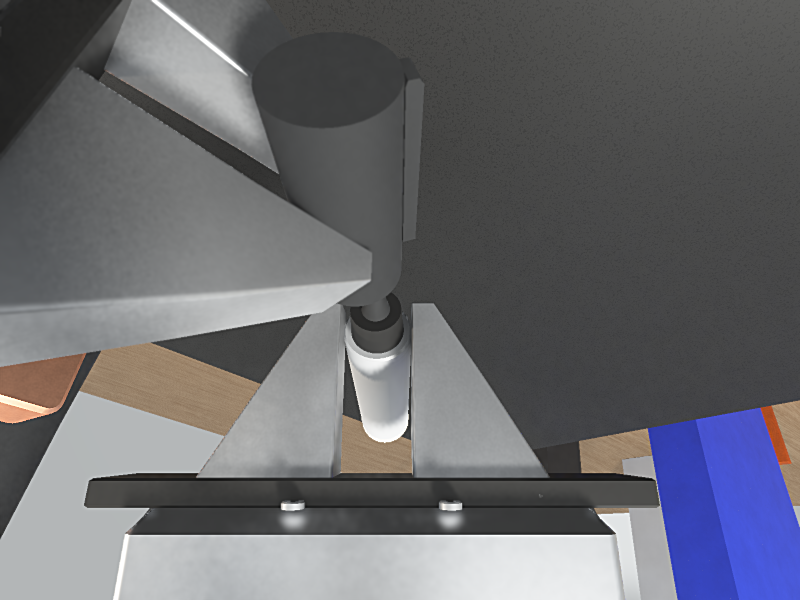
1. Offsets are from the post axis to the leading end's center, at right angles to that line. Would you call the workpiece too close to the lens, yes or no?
Yes

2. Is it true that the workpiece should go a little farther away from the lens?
Yes

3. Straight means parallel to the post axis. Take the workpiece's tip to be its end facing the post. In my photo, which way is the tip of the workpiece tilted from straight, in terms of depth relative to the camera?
Away from the camera

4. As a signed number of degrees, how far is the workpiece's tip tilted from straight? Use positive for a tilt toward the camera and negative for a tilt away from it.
-5°

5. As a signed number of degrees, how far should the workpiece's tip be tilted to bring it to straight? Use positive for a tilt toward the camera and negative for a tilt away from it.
+5°

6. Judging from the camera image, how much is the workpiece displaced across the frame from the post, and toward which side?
3.2 mm toward the left
